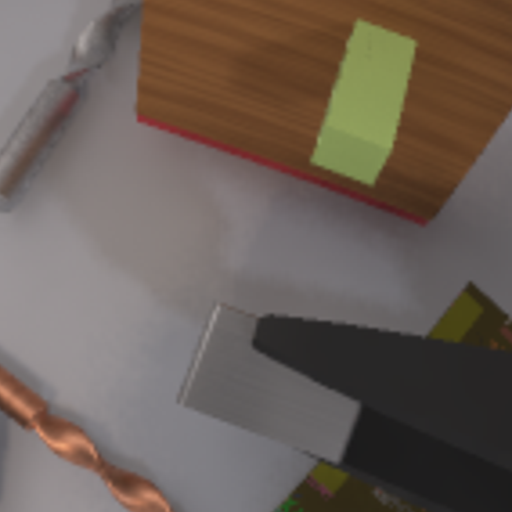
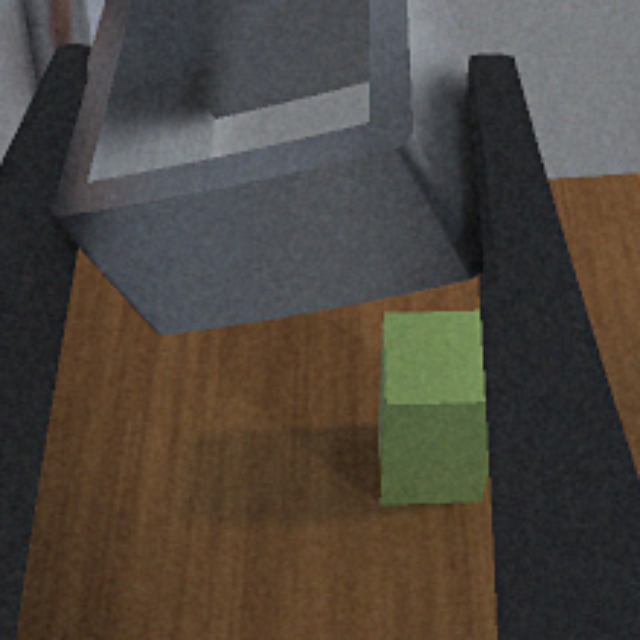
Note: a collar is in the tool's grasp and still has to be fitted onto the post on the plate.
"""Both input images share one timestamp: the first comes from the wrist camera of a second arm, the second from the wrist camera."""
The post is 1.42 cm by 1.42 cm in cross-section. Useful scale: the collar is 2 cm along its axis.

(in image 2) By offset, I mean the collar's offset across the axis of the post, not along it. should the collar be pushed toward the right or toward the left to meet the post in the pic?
toward the right
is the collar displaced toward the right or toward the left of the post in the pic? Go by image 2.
toward the left
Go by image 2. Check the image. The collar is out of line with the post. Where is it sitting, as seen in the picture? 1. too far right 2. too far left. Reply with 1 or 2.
2
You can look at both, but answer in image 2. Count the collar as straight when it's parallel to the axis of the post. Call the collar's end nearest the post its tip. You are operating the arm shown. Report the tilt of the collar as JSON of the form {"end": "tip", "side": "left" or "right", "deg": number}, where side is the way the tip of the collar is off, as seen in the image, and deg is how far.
{"end": "tip", "side": "right", "deg": 21}
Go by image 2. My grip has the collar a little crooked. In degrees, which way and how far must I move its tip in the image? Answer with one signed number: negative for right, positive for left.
21°
